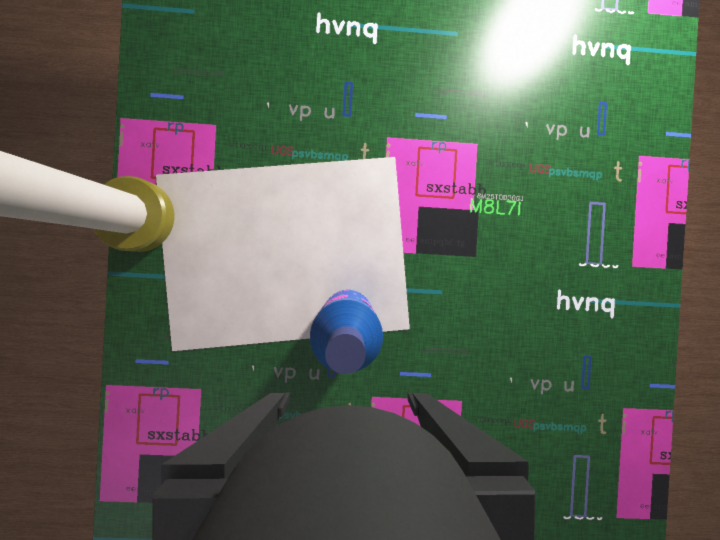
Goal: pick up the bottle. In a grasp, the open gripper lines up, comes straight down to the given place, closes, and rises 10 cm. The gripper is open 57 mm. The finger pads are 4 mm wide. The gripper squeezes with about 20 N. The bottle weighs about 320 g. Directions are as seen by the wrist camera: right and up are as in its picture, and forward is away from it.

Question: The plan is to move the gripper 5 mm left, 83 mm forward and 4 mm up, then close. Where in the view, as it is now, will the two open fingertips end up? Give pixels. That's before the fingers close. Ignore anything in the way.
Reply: (309, 345) and (383, 345)

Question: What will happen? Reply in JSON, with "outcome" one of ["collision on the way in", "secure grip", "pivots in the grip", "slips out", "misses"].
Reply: {"outcome": "secure grip"}

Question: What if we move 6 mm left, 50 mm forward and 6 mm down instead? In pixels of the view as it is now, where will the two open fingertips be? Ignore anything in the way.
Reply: (298, 372) and (385, 372)

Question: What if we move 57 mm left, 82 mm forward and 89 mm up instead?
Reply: (240, 233) and (315, 234)

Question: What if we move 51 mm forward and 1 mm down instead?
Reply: (308, 364) and (394, 364)

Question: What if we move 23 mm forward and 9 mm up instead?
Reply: (299, 362) and (400, 362)
